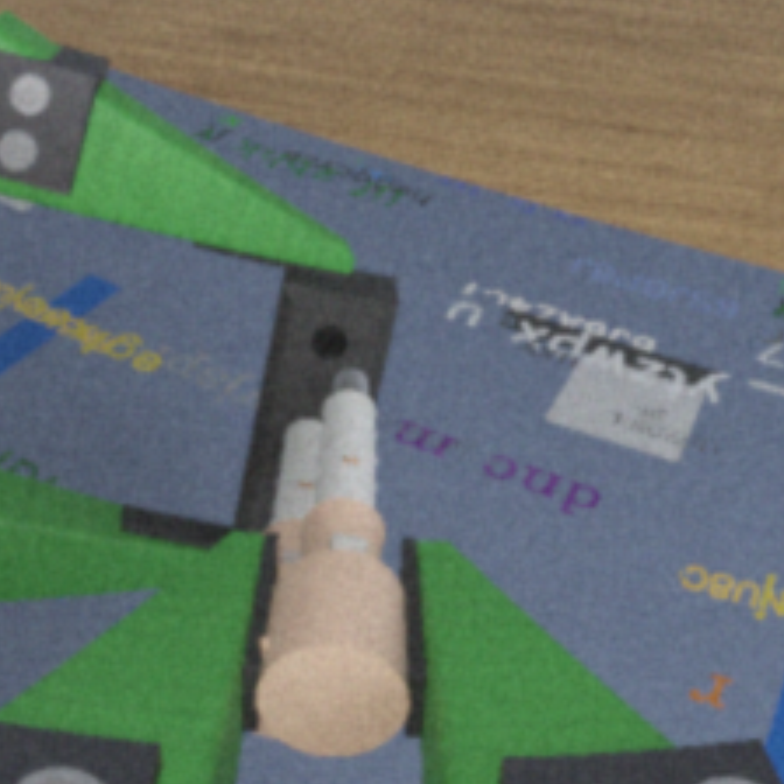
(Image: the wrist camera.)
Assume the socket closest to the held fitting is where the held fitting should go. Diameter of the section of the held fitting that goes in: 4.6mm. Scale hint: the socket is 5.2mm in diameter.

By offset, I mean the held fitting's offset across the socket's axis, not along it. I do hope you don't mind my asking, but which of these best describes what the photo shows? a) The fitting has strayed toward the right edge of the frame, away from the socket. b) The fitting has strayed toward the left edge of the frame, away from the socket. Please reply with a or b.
a
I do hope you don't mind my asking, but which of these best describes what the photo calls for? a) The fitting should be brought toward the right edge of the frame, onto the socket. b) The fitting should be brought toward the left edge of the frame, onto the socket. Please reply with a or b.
b
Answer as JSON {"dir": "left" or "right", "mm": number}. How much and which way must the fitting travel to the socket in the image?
{"dir": "left", "mm": 3.2}
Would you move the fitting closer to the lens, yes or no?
Yes
